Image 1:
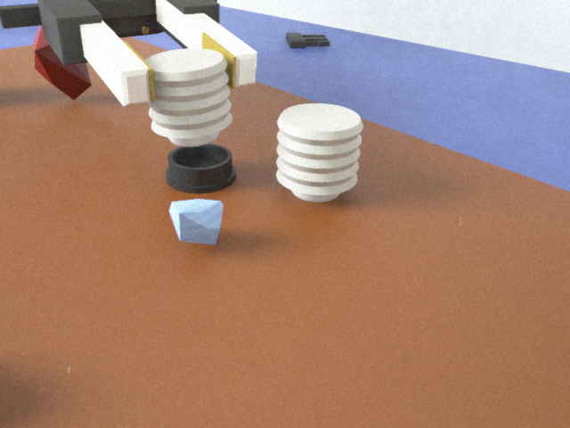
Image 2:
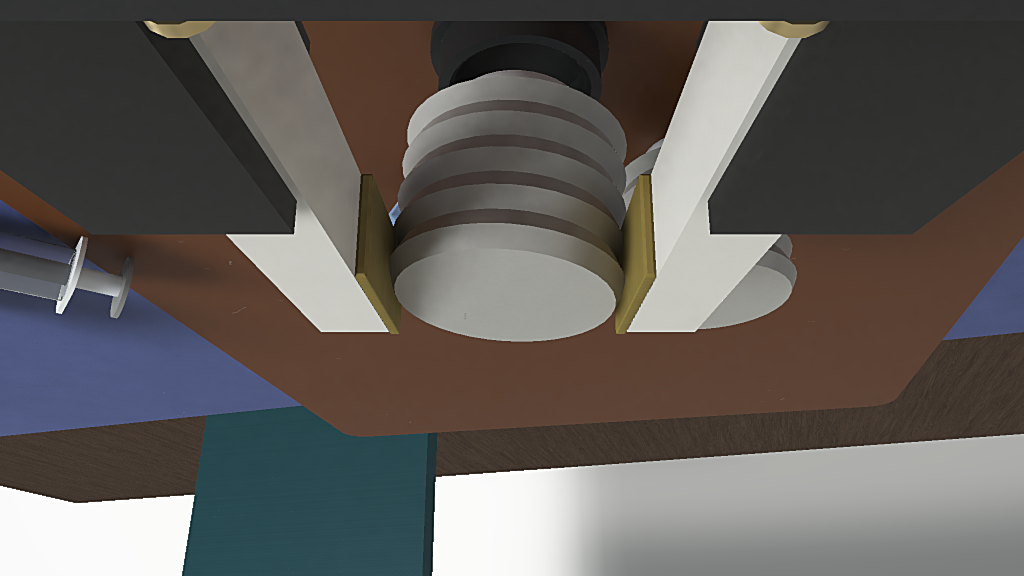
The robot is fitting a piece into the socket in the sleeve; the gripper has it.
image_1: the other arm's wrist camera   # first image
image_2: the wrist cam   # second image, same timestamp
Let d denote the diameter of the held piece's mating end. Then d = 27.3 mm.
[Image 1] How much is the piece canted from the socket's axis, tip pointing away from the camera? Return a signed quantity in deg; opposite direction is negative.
2
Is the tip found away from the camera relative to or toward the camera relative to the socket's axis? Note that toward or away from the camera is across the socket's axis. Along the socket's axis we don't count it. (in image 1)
Away
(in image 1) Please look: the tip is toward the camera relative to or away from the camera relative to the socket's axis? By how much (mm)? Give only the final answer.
Away, 5 mm
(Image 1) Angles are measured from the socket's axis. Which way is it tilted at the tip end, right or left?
right
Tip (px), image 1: (194, 136)
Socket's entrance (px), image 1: (200, 155)
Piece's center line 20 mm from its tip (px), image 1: (189, 100)
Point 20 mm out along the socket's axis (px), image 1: (197, 120)
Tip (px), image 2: (519, 113)
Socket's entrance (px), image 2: (520, 92)
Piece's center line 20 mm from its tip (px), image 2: (512, 198)
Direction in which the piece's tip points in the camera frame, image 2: [0.06, -0.90, 0.43]
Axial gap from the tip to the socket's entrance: 9 mm
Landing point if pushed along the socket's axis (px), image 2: (518, 75)
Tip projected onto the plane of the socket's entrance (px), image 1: (195, 152)
